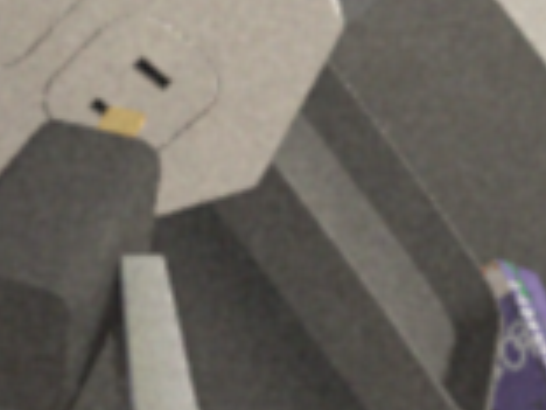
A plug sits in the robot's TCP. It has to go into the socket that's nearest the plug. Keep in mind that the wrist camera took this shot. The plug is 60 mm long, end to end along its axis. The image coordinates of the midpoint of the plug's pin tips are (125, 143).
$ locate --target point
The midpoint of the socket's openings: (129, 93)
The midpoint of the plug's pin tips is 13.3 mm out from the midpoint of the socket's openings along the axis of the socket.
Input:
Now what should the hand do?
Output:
Tilt the plug's rear end 11 deg right and 7 deg to the far side, pivoting on its leading end. Roll it 37 deg clockwise, as seen from its rear end. Move the plug 0.8 mm left and 2.3 mm to the near side. Then push it straight in.

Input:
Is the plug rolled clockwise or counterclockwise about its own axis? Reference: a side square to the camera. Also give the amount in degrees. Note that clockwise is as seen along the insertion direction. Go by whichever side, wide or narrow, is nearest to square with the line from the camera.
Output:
22 deg counterclockwise

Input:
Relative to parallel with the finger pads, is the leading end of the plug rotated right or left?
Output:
right
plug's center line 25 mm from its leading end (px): (82, 211)
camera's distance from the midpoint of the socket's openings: 17.8 cm
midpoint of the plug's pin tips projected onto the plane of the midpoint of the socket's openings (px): (131, 104)
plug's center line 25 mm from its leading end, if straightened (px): (109, 232)
